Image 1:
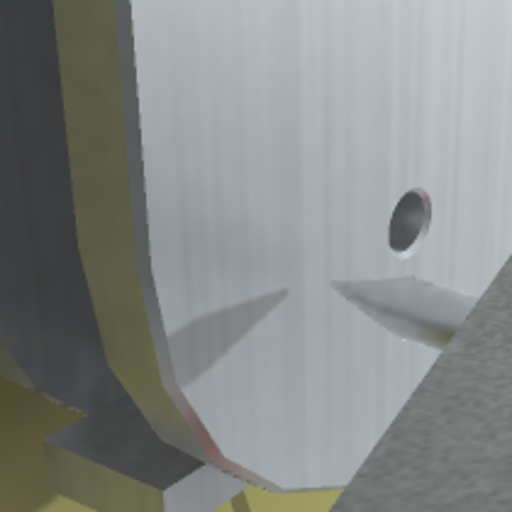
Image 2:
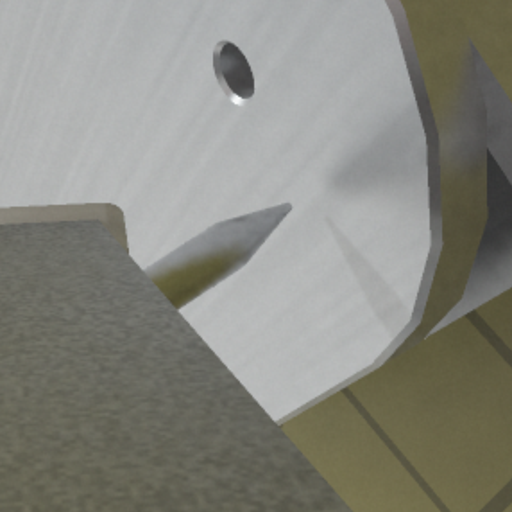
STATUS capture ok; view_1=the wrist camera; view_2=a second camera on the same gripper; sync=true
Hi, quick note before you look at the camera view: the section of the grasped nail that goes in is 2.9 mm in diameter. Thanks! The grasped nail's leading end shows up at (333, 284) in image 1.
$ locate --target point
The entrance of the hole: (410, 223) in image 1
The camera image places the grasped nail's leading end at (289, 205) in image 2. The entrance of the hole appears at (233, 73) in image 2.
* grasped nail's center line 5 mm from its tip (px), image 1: (418, 311)
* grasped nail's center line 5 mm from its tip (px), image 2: (218, 251)
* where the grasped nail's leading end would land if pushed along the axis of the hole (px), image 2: (309, 195)
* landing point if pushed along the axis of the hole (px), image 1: (309, 275)
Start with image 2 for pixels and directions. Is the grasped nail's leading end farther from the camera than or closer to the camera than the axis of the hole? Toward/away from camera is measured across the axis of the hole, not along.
closer
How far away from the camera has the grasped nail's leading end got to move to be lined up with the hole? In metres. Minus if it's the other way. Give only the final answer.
0.002
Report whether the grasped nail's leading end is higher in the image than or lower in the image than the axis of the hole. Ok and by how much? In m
0.008 m lower
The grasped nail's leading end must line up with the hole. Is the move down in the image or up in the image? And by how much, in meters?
0.008 m up
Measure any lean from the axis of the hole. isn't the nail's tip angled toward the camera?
yes
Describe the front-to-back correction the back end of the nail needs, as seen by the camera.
Leaning toward the camera
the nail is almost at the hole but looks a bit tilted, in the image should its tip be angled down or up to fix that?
its tip should be angled down.
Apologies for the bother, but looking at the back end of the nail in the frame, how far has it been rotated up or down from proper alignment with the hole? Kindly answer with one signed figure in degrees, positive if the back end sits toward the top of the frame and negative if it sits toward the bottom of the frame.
-5°
